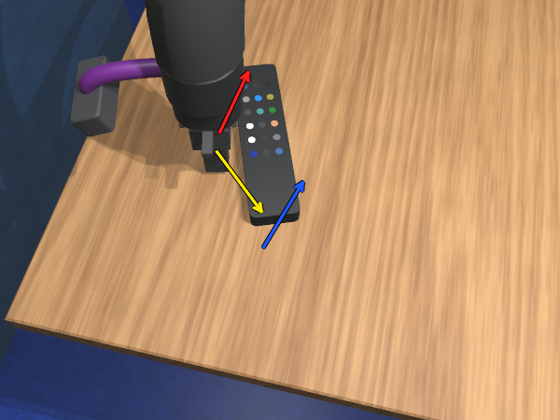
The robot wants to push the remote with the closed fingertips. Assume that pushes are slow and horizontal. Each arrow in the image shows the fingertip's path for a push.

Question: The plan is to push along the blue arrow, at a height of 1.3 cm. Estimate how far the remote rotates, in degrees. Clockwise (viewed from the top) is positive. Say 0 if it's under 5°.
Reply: -15
